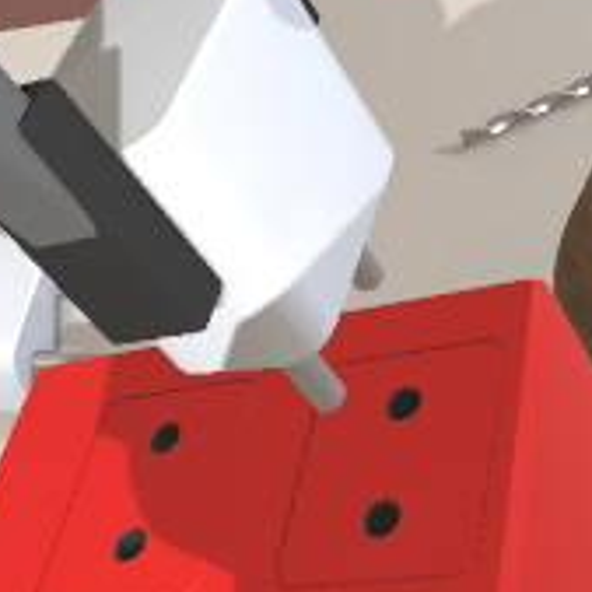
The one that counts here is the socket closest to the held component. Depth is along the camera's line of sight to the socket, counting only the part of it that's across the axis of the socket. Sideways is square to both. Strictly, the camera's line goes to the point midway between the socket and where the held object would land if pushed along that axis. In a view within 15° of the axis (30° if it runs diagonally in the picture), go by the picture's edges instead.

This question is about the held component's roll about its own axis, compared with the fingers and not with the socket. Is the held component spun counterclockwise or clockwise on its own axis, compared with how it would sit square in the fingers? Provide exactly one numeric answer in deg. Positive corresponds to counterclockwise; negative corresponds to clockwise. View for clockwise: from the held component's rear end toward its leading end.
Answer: -4

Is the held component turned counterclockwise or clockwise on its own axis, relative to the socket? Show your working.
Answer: Across its leading end, its midline runs from (338, 339) to (366, 337)
Matched to the socket, that would run from (338, 340) to (366, 335)
So it's rolled about 6° clockwise
Final answer: Clockwise

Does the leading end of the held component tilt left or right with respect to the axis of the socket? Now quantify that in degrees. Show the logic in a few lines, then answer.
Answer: Leading end at (352, 338)
50 mm back along its center line: (135, 50)
If it were straight, that would be at (135, 50)
The difference has a component of 0.0 px left
At about 9.61 px/mm, that's 0.0 / 9.61 = 0.0 mm
Its rear end leans asin(0.0 / 50) = 0° that way
Final answer: 0°

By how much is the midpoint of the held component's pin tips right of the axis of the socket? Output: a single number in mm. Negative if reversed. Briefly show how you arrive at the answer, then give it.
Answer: Leading end at (352, 338), socket at (392, 459)
Gap along the axis ≈ 24.3 mm
Pushed straight in, it lands at (431, 442)
Its miss has a component of 40.5 px right
Scale that way ≈ 7.15 px/mm
Offset = 40.5 / 7.15 = 5.7 mm
Final answer: 5.7

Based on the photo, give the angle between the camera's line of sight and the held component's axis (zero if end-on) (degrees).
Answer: 49°

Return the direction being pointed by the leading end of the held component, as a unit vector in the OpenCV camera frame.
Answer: [0.43, 0.66, 0.61]

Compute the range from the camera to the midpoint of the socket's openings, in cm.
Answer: 18.4 cm

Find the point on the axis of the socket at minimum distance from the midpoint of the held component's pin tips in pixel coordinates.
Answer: (310, 356)
